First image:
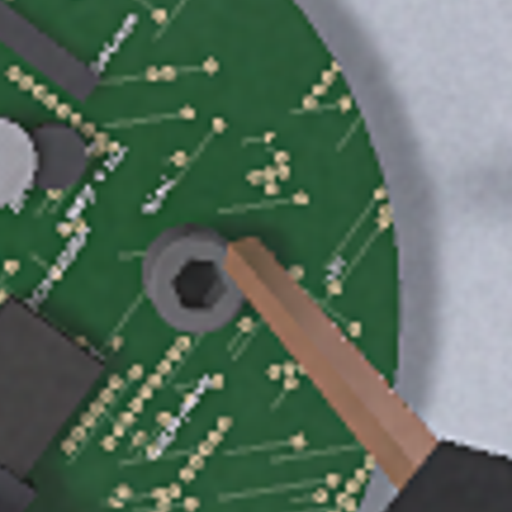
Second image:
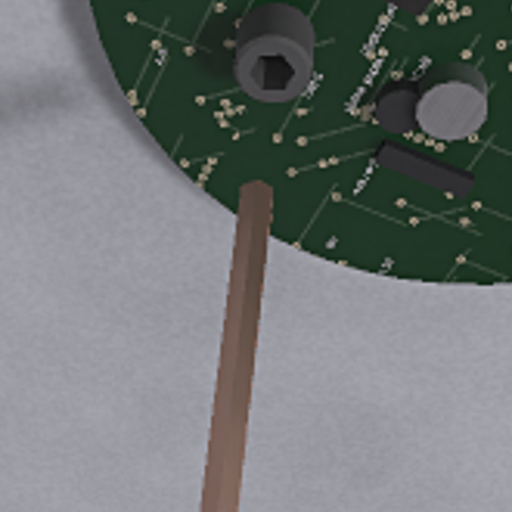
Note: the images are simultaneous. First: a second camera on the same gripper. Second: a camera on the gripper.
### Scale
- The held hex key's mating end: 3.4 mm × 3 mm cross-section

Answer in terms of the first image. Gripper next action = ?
Twist the held hex key 23° clockwise, as seen from its back end. Shift the held hex key 1.5 mm to the left and 4.1 mm toward the bottom of the picture. Then push it straight in.
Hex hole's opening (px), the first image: [199, 285]
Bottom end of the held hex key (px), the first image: [246, 259]
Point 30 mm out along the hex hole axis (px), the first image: [276, 387]
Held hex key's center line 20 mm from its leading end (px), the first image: [306, 330]
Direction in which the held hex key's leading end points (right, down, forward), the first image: [-0.10, 0.00, 1.00]
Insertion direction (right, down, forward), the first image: [-0.09, 0.01, 1.00]
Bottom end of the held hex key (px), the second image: [257, 192]
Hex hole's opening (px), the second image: [272, 72]
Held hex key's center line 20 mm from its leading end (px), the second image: [238, 351]
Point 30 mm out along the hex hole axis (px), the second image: [248, 306]
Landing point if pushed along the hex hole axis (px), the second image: [265, 111]
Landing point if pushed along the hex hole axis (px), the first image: [219, 230]
